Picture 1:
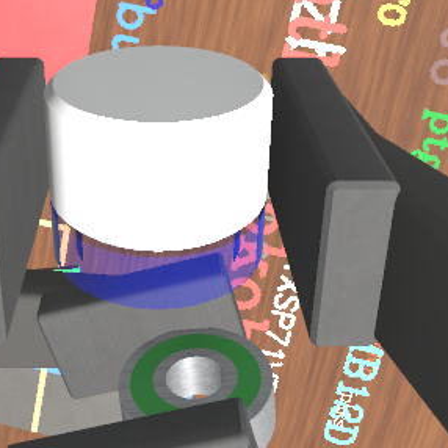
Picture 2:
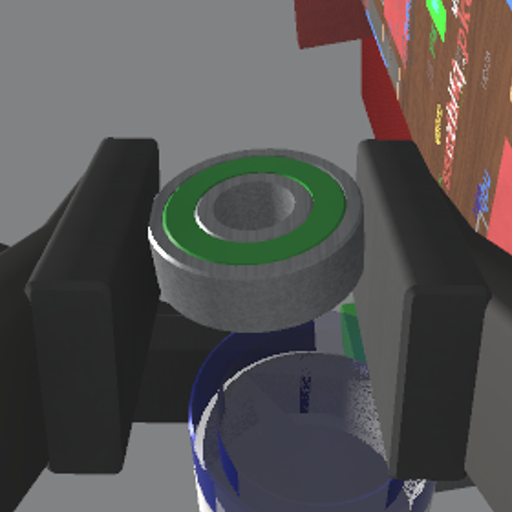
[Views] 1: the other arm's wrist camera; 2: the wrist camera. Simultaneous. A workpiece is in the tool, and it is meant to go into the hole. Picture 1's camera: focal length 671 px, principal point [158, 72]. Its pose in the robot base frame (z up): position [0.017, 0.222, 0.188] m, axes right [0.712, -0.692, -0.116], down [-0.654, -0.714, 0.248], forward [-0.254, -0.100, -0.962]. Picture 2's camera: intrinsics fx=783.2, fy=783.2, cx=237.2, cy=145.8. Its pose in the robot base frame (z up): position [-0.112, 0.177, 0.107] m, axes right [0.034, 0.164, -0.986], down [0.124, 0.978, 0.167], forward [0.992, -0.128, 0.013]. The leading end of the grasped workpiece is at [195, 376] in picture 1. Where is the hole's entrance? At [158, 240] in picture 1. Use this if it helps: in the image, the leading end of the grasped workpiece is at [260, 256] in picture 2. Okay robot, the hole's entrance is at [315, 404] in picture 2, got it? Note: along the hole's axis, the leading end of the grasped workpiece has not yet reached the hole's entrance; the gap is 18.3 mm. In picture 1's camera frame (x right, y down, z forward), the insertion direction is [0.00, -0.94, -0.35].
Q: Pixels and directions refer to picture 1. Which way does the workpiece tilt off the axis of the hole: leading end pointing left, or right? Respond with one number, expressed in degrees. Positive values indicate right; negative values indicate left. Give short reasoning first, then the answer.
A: Leading end at [195, 376]
10 mm back along its center line: [201, 434]
If it were straight, that would be at [193, 430]
The difference has a component of 7.2 px right
At about 6.96 px/mm, that's 7.2 / 6.96 = 1.0 mm
Its back end leans asin(1.0 / 10) = 6° that way, so its leading end points left
Final answer: -6
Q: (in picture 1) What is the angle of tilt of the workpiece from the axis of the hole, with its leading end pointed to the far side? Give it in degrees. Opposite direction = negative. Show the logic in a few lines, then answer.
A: Leading end at [195, 376]
10 mm back along its center line: [201, 434]
If it were straight, that would be at [193, 430]
The difference has a component of 4.4 px to the near side
At about 5.93 px/mm, that's 4.4 / 5.93 = 0.7 mm
Its back end leans asin(0.7 / 10) = 4° that way, so its leading end points to the far side
Final answer: 4
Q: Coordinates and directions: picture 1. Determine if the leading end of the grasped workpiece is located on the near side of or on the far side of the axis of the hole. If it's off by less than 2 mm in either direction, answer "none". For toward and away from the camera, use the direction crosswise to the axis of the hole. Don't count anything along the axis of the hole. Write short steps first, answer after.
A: Picture 1: leading end at [195, 376], hole at [158, 240]
Picture 2: leading end at [260, 256], hole at [315, 404]
Let g be the gap along the axis, d the offset away from picture 1's camera, and s the offset to the right in picture 1
s ≈ 5.3 mm
In picture 1 it looks 18.4 mm out along the axis: 0.82 g - 0.57 d + 0.02 s = 18.4
In picture 2 it looks -6.3 mm across the axis (right is positive): 0.99 d - 0.12 s = -6.3
Solving: g = 18.3 mm, d = -5.7 mm
Final answer: near side
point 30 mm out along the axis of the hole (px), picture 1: [158, 406]
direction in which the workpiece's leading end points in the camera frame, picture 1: [-0.10, -0.96, -0.27]
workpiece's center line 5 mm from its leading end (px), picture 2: [255, 218]
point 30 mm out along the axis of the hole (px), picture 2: [323, 204]
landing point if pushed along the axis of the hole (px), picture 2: [262, 366]
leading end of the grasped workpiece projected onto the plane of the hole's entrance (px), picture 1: [197, 267]
